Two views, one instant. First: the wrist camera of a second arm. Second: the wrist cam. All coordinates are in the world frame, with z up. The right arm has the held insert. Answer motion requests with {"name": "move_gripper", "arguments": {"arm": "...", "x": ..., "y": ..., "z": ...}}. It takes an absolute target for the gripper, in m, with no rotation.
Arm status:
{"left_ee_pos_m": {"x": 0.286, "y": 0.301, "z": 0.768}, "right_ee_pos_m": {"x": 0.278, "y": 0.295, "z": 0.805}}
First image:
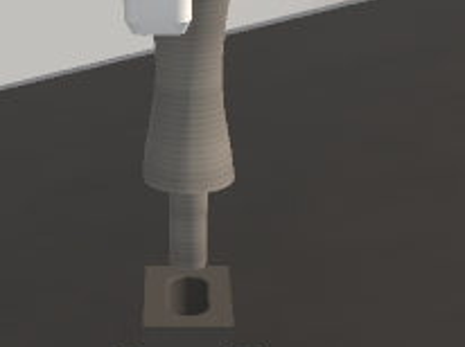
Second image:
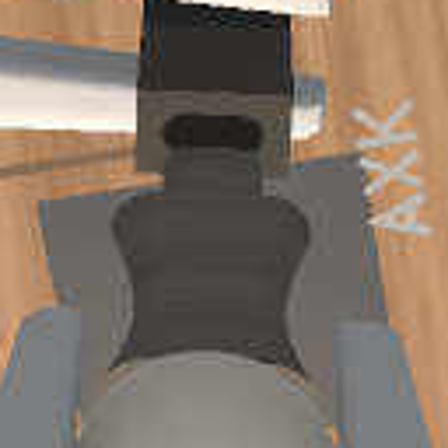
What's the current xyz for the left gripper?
{"x": 0.286, "y": 0.301, "z": 0.768}
